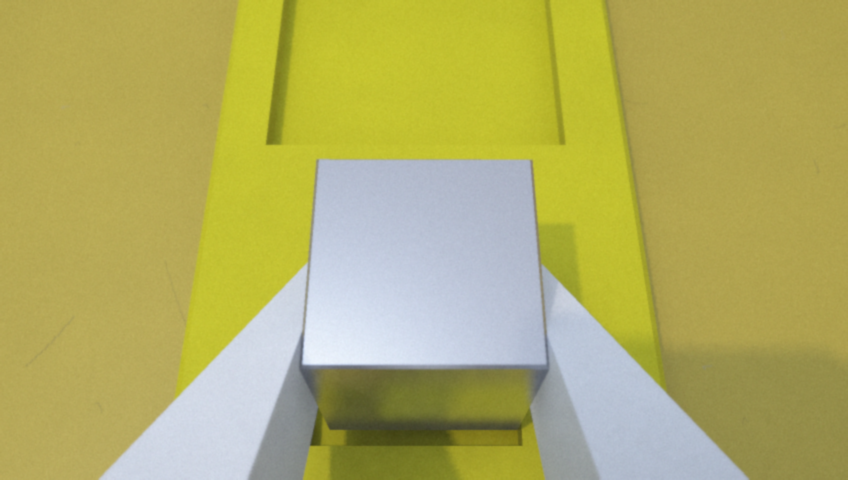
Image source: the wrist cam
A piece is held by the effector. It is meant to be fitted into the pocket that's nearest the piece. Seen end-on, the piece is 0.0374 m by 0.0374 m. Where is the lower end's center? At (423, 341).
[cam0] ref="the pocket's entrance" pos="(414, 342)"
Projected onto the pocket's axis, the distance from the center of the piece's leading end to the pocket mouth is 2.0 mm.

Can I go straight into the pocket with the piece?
Yes. It's lined up and straight, so guide it straight in.
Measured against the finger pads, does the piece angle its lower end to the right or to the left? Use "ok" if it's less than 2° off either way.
ok
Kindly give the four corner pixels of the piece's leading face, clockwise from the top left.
(342, 264), (504, 264), (513, 428), (333, 427)
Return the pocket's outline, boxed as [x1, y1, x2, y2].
[304, 250, 522, 445]
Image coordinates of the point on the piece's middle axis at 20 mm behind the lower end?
(423, 306)
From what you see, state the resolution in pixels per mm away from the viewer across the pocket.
4.4
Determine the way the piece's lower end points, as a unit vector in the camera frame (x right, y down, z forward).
[0.00, 0.46, 0.89]
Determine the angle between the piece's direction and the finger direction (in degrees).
49.1°
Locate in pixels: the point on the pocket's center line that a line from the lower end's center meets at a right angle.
(414, 338)
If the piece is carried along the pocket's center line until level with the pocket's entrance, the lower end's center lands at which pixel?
(423, 344)
